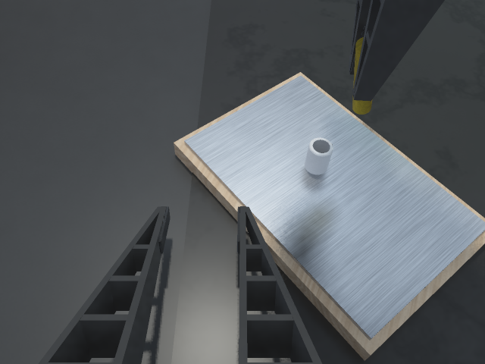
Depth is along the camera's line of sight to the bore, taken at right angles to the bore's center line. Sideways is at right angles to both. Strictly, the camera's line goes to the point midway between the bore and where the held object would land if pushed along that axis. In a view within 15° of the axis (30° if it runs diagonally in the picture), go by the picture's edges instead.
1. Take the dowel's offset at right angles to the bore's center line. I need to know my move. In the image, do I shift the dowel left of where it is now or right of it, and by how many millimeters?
Left of it, 10 mm
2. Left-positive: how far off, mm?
-10 mm
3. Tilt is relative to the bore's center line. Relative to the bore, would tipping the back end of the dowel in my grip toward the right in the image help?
Yes
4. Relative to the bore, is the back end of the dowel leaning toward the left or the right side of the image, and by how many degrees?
Toward the left side, 9 degrees
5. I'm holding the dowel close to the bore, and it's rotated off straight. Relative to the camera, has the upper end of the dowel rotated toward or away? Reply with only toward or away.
toward
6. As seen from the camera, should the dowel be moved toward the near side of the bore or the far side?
near
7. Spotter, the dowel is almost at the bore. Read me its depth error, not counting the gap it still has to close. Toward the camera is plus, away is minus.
-4 mm
